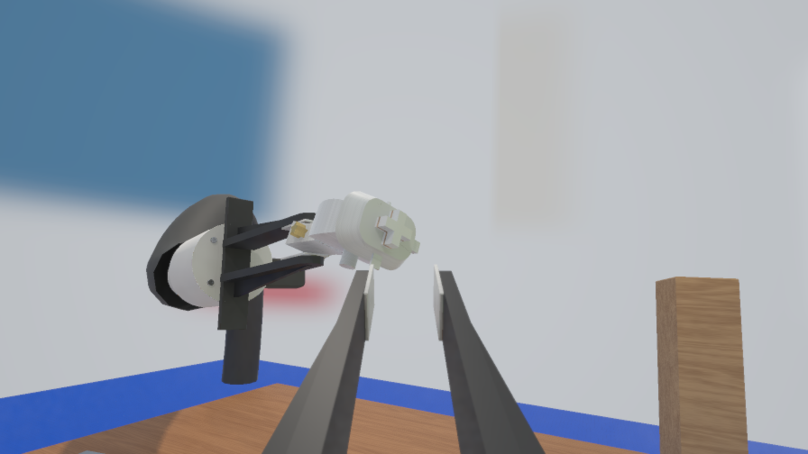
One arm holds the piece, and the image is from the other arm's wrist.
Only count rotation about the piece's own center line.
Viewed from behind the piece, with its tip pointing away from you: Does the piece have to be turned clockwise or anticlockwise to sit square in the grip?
clockwise

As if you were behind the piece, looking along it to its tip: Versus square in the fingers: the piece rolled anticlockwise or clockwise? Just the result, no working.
anticlockwise

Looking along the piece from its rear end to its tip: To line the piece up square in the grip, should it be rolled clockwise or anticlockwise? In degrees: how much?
16° clockwise
